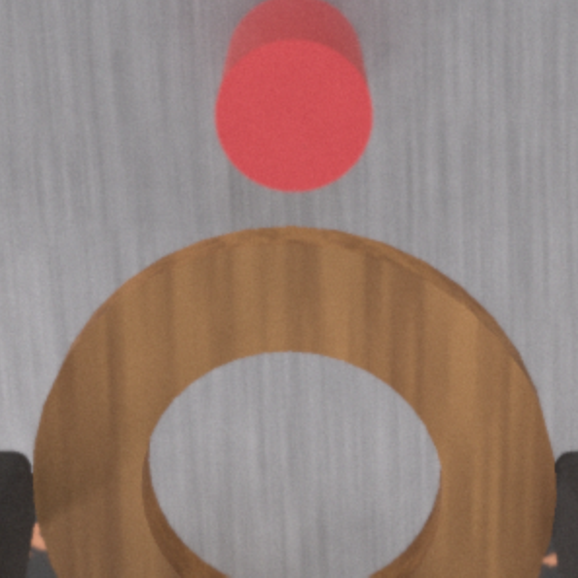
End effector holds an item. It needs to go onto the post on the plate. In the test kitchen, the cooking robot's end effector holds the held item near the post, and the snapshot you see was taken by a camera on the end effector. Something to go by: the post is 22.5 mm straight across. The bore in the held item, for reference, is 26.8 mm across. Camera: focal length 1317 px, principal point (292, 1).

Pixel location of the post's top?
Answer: (293, 116)

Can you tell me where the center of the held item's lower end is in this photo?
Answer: (294, 463)

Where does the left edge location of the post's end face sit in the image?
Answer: (214, 115)

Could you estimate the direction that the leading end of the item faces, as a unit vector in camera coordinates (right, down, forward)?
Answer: [0.05, -0.21, 0.98]

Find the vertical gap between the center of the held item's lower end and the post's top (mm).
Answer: 69.8

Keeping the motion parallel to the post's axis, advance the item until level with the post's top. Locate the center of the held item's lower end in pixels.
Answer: (296, 201)

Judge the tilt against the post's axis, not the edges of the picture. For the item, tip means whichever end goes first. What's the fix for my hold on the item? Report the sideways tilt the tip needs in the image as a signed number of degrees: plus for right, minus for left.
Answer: -3°

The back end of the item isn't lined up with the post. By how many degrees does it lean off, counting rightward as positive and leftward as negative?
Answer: -3°

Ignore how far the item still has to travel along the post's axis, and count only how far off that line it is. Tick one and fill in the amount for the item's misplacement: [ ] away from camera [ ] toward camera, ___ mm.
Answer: Away from camera, 12.6 mm
